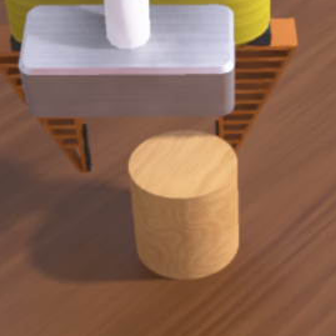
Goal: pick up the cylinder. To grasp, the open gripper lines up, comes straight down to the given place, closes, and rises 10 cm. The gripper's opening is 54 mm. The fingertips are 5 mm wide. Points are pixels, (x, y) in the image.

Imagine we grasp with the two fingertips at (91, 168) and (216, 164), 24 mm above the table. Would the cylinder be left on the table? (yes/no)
yes
